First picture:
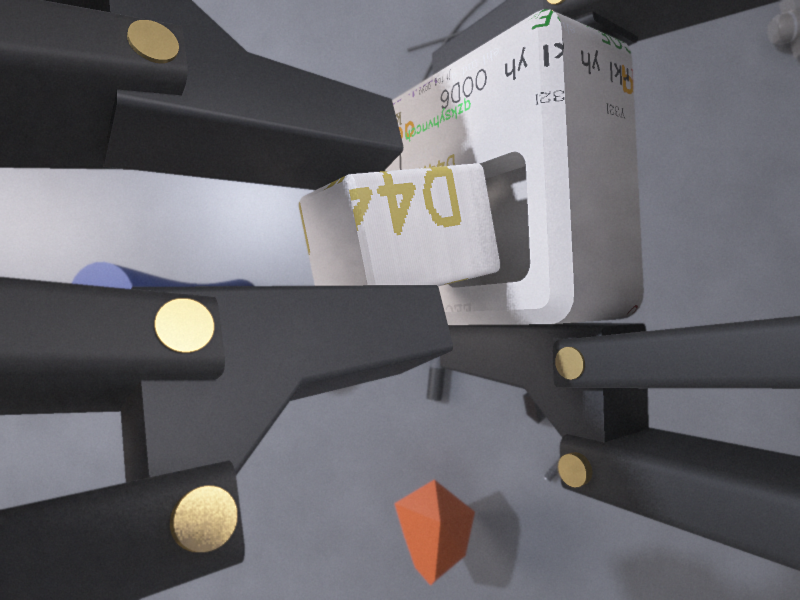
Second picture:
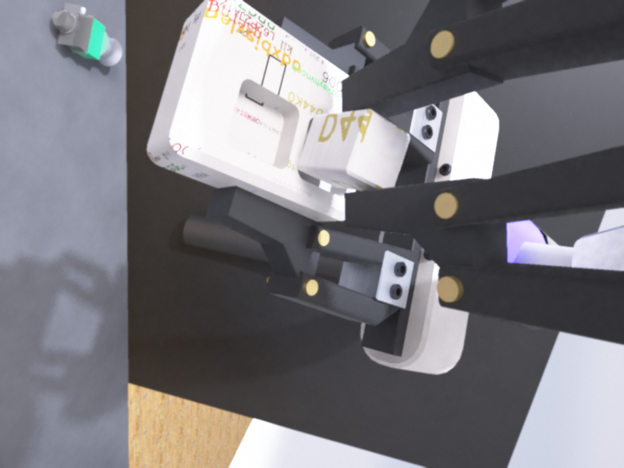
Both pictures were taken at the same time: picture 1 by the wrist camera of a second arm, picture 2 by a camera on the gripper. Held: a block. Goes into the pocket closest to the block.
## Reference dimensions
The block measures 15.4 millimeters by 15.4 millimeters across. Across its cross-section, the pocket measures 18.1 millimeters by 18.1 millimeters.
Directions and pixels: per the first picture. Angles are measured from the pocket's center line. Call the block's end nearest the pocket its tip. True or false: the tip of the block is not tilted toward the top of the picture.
False
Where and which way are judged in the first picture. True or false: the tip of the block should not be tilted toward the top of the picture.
True
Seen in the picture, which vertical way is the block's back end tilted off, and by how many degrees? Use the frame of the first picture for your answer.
Down, 11°
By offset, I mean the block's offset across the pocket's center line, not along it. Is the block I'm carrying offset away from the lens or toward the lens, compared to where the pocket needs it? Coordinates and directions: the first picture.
It's offset away from the lens.
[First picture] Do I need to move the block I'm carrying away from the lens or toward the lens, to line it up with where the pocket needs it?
I need to move it toward the lens.
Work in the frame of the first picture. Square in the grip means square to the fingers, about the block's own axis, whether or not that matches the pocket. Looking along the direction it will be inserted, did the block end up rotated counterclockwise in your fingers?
No
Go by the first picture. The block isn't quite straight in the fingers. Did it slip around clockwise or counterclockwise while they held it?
It slipped around clockwise, 18 degrees.
